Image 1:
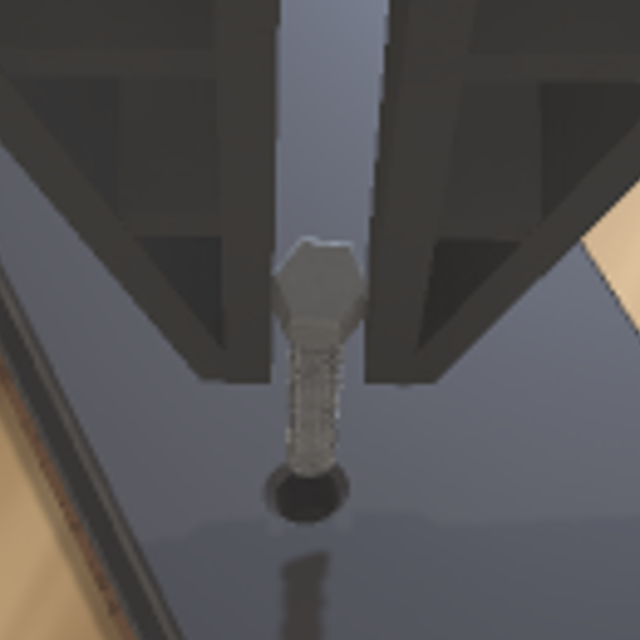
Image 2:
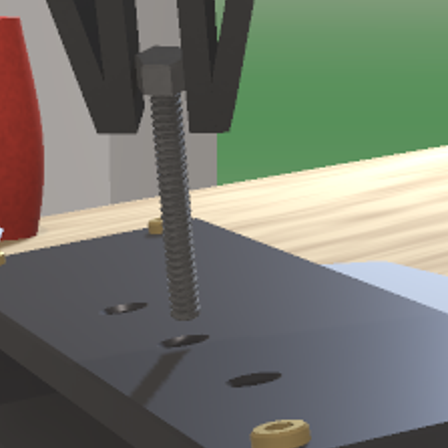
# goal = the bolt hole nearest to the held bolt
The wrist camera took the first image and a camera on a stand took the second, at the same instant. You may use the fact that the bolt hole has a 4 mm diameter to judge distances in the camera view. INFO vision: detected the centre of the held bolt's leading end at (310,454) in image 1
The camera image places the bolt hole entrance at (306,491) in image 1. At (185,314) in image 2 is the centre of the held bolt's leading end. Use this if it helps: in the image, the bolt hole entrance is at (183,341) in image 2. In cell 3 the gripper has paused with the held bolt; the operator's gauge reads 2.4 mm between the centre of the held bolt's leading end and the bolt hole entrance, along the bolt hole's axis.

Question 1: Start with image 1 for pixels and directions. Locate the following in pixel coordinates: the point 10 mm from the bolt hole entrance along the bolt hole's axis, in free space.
(288,387)

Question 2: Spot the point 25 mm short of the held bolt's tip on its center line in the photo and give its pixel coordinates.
(319,299)

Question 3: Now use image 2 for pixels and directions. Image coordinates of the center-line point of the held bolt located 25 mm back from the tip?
(163,79)

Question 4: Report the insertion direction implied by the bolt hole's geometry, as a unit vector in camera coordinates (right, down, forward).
[0.13, 0.97, 0.21]

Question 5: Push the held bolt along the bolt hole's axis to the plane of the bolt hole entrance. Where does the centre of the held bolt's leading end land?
(189,338)

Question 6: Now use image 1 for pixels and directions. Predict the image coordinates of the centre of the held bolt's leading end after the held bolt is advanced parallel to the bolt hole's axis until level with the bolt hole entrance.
(314,479)

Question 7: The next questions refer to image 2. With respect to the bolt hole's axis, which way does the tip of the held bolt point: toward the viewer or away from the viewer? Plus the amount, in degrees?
away, 19.5 degrees

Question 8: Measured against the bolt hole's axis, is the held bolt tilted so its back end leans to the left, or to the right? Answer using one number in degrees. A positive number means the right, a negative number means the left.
3.7

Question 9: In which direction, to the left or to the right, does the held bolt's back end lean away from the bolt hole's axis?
right

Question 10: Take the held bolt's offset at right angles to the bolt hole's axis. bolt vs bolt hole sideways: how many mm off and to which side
1 mm, right

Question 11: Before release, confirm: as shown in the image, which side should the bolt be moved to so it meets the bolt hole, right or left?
Left
